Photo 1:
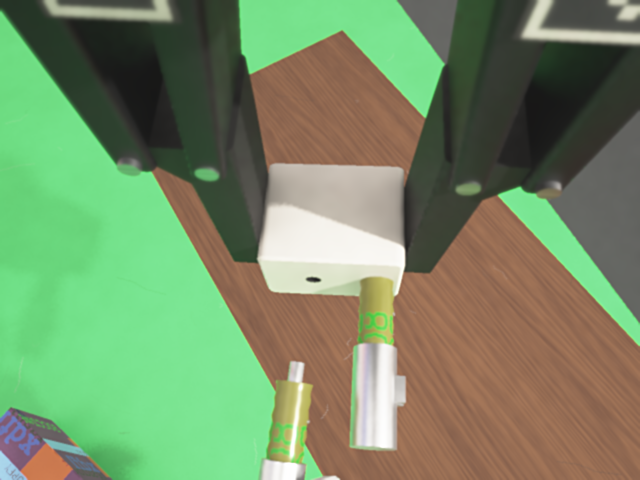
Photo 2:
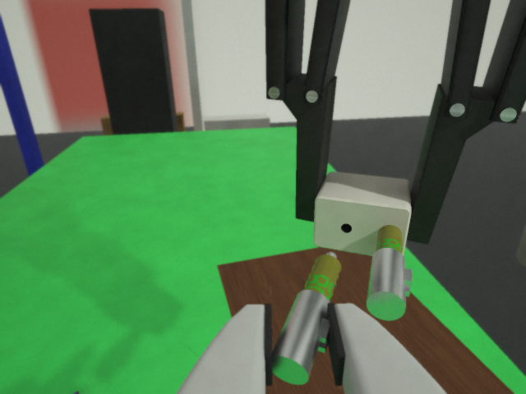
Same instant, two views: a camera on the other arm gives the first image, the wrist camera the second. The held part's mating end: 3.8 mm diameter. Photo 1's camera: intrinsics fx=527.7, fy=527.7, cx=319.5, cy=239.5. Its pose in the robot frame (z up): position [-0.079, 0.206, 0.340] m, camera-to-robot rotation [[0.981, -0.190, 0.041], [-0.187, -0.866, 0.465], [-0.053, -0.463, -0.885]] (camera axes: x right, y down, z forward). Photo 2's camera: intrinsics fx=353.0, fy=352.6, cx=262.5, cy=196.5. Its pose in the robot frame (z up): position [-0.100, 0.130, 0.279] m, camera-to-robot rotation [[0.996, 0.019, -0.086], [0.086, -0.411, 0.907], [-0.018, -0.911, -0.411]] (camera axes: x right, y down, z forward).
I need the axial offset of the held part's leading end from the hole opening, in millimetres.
23.9 mm

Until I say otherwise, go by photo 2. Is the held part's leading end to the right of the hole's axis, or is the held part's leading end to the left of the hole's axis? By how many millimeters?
left, 2.6 mm

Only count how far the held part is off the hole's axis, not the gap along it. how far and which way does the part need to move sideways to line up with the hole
2.6 mm right

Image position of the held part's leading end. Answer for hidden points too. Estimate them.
(331, 255)

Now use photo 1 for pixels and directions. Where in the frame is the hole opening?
(313, 279)

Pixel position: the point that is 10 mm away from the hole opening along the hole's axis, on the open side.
(310, 313)

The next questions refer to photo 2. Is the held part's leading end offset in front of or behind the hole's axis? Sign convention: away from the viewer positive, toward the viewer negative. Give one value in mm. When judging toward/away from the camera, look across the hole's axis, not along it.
-0.9

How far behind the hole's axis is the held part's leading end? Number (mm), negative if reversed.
-0.9

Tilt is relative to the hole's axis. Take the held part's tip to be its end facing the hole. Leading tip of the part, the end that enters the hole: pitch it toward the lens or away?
Away

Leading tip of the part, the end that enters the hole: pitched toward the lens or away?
Toward the lens

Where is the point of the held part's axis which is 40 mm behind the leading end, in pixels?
(297, 344)

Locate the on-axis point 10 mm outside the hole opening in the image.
(343, 240)

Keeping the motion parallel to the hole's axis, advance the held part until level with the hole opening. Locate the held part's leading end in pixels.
(341, 224)

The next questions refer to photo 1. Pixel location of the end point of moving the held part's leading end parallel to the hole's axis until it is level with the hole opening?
(304, 277)

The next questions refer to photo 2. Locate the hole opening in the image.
(346, 228)

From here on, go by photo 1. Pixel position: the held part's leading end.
(297, 362)

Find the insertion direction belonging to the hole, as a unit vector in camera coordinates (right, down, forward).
[0.07, -0.90, 0.43]

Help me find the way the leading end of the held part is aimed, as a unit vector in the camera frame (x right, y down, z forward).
[0.13, -0.94, 0.32]

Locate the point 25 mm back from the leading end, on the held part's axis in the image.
(283, 465)

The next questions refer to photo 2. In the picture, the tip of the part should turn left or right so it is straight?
left
